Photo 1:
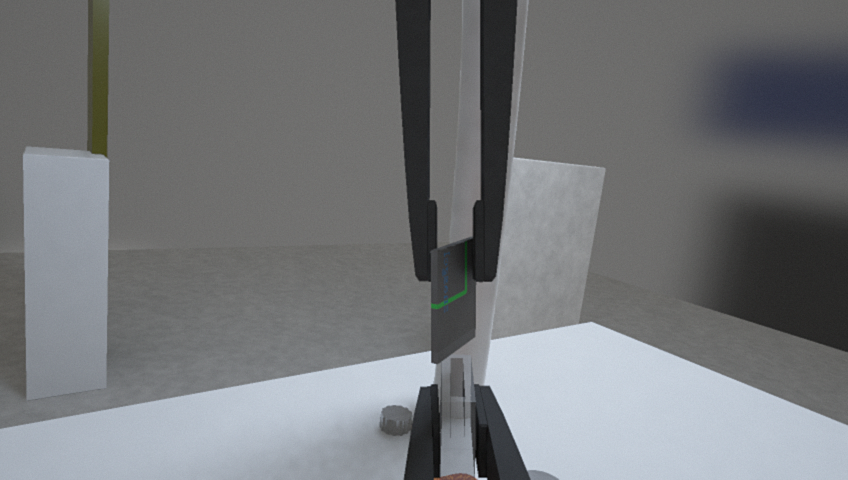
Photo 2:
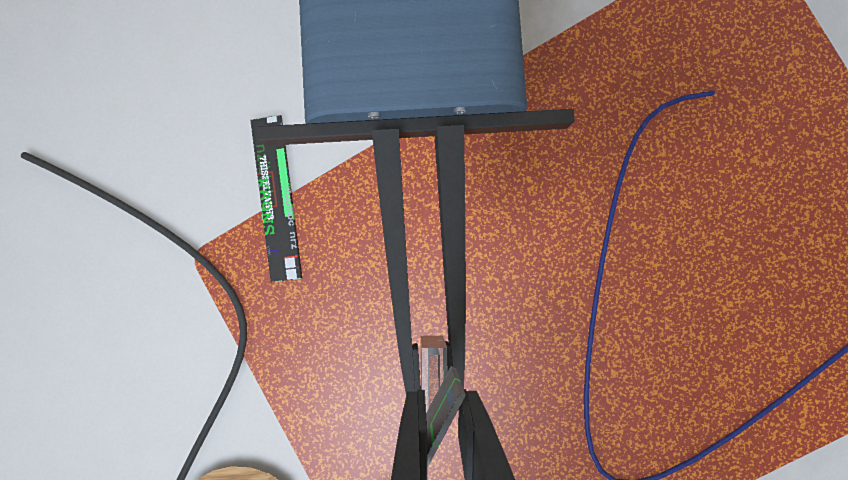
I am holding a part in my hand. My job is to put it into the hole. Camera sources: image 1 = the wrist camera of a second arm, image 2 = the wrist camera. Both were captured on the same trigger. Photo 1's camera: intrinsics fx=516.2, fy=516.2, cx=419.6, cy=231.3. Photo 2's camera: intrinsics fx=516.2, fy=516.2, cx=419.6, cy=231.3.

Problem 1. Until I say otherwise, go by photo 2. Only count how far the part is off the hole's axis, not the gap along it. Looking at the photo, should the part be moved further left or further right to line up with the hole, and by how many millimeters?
Further left, 0.7 mm
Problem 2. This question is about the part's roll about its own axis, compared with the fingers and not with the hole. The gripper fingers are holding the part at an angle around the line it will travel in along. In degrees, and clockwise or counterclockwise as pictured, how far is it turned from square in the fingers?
28 degrees, clockwise
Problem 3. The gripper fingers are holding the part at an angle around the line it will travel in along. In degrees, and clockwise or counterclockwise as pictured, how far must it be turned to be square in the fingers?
28 degrees, counterclockwise
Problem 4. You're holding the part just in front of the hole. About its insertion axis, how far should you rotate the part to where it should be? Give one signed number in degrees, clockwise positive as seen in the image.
-28°
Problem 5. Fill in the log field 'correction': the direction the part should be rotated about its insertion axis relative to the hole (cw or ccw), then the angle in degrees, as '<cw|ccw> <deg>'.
ccw 28
